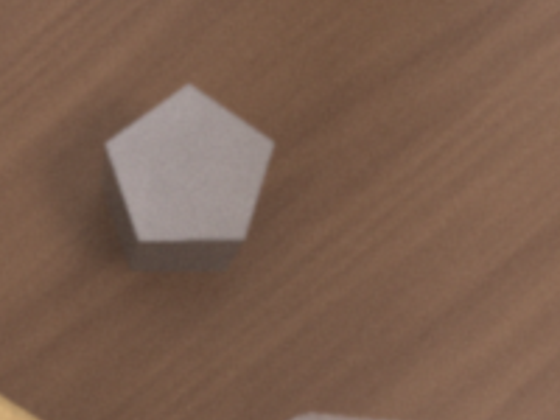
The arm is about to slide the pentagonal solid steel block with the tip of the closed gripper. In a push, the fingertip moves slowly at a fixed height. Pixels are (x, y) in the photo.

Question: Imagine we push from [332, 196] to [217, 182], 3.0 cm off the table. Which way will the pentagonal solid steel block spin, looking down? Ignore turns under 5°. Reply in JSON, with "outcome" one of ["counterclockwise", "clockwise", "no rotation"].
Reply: {"outcome": "no rotation"}
